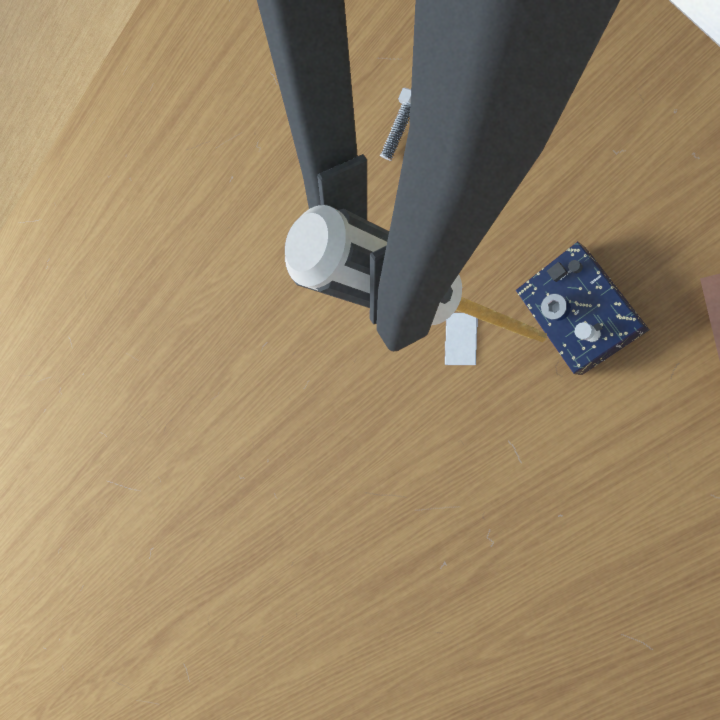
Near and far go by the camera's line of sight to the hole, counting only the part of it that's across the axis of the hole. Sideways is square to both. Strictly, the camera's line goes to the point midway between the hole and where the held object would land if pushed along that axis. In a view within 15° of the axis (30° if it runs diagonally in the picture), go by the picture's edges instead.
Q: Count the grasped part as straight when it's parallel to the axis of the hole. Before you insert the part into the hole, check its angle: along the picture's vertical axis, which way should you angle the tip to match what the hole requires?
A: Up

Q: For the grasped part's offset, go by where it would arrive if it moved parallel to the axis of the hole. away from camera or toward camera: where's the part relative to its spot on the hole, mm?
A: toward camera, 5.7 mm

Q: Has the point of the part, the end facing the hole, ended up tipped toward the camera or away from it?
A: Toward the camera

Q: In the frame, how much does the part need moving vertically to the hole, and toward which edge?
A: 14.2 mm, toward the top edge
